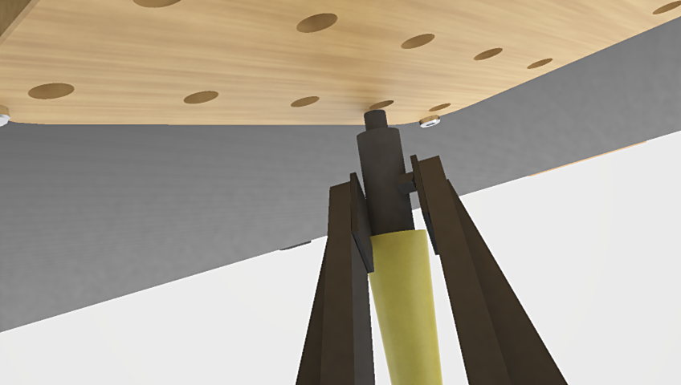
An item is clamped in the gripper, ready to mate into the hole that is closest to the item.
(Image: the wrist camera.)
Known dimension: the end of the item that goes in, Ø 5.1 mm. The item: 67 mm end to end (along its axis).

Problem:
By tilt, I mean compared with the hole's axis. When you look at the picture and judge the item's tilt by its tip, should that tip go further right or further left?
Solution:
The tip should go further left.

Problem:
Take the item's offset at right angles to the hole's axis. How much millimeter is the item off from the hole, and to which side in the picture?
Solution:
2.0 mm to the left

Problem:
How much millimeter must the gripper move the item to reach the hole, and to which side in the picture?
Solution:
2.0 mm to the right

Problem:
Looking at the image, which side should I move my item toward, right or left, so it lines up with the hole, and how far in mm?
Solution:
Right, 2.0 mm

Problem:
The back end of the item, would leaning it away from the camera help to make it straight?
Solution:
Yes

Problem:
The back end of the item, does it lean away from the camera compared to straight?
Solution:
No

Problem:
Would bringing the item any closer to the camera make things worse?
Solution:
No

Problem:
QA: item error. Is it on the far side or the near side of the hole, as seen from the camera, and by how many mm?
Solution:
Far side, 3.6 mm

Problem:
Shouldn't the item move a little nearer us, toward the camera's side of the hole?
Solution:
Yes
